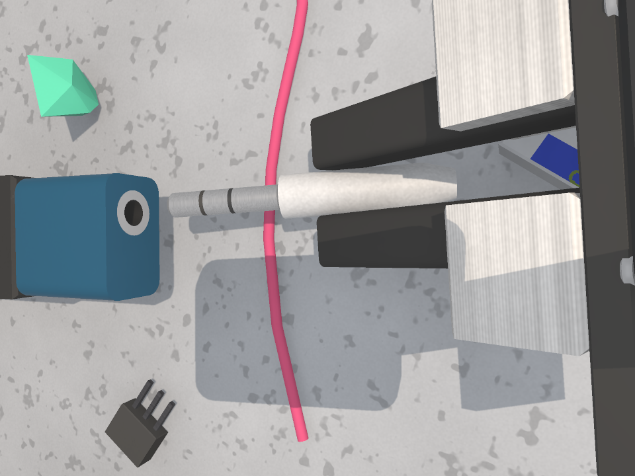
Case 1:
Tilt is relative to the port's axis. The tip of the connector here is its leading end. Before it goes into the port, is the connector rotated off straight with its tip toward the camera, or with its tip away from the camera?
It's rotated with its tip toward the camera.
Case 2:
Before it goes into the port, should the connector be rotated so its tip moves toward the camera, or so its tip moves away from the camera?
It should be rotated so its tip moves away from the camera.
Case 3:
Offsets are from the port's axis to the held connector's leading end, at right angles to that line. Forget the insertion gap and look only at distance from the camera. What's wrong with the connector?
Too far from the camera.
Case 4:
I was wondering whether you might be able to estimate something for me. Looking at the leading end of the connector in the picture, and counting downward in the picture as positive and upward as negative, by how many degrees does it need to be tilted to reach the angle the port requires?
-2.7°
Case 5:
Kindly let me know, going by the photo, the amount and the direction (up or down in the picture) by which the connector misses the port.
Up, 1.7 mm
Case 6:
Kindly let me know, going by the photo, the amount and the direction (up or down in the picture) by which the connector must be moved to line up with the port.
Down, 1.7 mm
